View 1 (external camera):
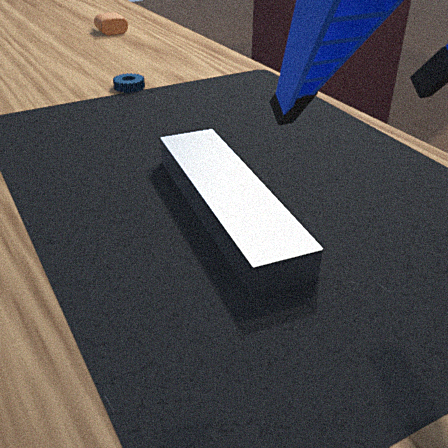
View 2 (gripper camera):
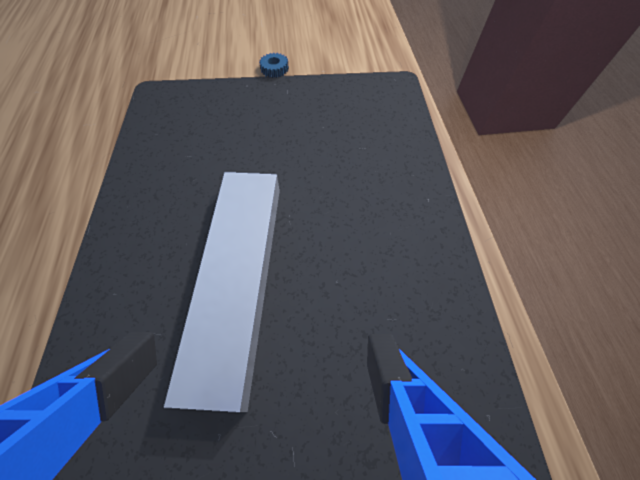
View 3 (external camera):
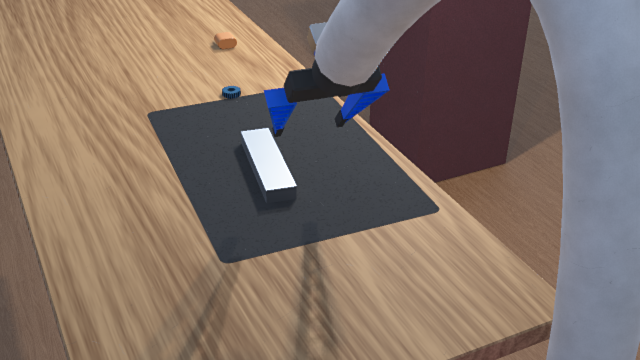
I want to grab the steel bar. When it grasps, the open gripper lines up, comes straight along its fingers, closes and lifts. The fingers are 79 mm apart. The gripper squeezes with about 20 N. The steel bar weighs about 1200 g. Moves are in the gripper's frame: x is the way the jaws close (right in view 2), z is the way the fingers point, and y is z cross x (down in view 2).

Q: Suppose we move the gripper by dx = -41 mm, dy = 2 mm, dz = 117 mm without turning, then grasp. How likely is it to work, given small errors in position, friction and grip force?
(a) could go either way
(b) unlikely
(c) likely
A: c
